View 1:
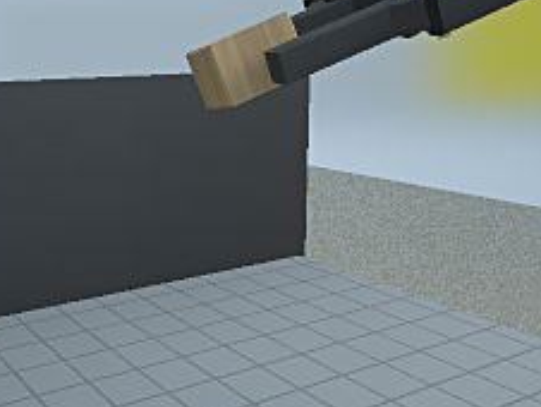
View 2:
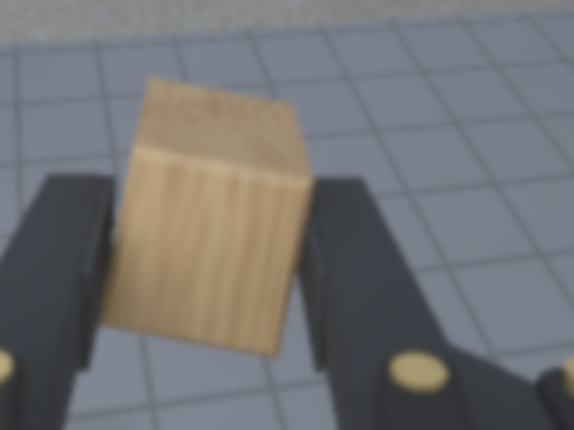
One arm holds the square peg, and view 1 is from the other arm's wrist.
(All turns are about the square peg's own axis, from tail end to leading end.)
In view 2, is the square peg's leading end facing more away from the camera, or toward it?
Away

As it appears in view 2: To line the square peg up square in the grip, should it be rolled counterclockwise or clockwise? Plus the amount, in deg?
Counterclockwise, 10.1°

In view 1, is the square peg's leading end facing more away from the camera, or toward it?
Toward
